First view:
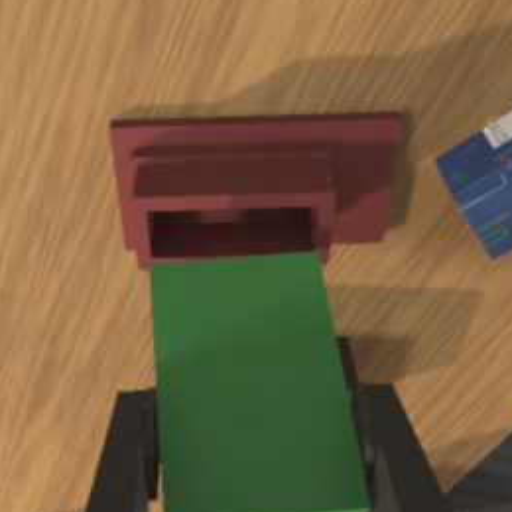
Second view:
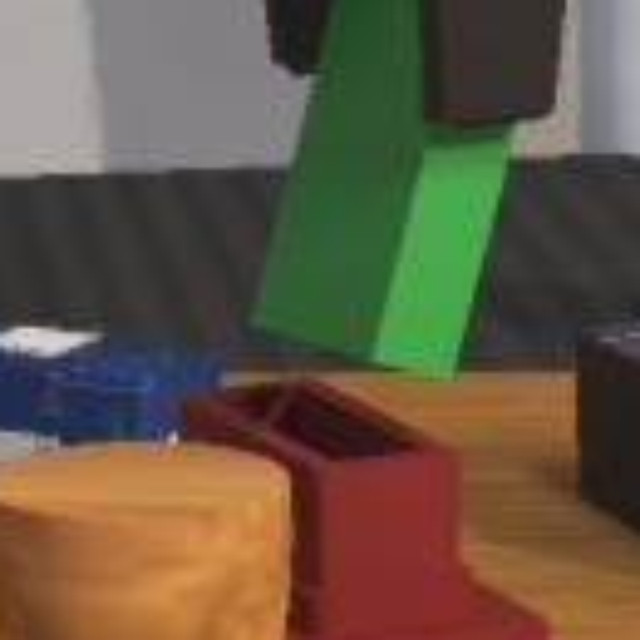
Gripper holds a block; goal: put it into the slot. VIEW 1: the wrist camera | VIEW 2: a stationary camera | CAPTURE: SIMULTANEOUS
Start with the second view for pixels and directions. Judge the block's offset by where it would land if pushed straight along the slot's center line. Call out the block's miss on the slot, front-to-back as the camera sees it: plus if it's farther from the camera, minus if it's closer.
+2.0 mm
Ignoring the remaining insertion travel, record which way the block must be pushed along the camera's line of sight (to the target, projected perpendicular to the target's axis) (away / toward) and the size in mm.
Toward, 2.0 mm
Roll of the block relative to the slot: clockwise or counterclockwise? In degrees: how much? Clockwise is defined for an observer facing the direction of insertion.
0.2° clockwise
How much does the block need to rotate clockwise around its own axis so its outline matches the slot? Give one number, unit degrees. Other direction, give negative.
-0.2
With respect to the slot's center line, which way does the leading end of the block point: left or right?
Left
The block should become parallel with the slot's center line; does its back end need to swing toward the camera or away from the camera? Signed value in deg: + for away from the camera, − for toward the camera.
-11.7
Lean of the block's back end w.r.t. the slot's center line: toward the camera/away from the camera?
Away
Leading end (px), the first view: (233, 272)
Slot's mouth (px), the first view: (232, 232)
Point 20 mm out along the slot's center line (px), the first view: (235, 280)
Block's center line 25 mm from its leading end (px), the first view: (244, 359)
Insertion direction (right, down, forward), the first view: [-0.02, -0.67, 0.74]
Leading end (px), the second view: (347, 351)
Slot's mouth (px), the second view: (314, 421)
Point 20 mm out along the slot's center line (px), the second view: (312, 285)
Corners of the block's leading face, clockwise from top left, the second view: (250, 323), (325, 342), (450, 381), (371, 361)
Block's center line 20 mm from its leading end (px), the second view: (382, 216)
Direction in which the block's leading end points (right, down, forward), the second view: [-0.25, 0.97, 0.04]
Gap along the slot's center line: 9.8 mm
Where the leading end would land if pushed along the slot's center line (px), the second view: (348, 418)
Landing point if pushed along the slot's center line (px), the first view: (232, 249)
